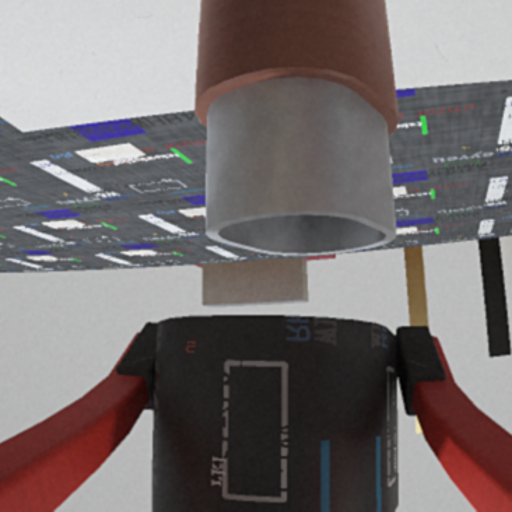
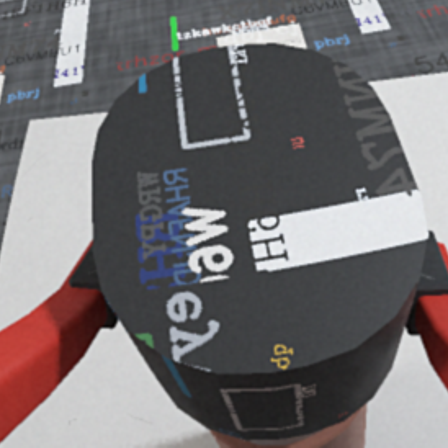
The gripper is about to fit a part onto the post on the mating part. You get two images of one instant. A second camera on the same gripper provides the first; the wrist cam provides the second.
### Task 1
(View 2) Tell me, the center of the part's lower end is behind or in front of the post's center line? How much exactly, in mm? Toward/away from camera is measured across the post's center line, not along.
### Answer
in front, 9 mm
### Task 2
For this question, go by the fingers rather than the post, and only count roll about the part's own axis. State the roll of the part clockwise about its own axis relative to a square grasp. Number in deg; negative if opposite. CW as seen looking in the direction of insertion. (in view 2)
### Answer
-12
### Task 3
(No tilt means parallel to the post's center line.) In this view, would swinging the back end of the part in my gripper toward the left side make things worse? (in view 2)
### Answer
No
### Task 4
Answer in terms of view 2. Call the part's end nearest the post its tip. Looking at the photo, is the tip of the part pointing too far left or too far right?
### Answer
It's pointing too far left.
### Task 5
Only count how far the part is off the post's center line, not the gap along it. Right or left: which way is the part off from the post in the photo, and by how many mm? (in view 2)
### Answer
Right, 2 mm
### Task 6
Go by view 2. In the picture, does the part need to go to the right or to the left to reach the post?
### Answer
It needs to go to the left.
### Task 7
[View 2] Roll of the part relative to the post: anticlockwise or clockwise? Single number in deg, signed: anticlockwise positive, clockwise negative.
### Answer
-16
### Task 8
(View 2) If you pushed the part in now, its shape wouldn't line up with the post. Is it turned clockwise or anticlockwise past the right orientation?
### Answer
It's turned clockwise past it.
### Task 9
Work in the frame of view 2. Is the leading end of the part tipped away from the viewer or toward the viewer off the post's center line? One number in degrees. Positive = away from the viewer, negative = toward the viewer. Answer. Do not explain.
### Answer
5
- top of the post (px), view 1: x=305, y=237
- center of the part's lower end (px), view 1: x=282, y=333
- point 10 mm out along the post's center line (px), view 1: x=307, y=287
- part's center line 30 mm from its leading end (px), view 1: x=281, y=500
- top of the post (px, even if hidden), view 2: x=254, y=306
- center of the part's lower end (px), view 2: x=265, y=293
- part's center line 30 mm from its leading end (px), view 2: x=250, y=188
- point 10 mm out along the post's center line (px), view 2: x=247, y=280
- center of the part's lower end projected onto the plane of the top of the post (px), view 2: x=276, y=344
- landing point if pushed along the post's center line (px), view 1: x=279, y=229
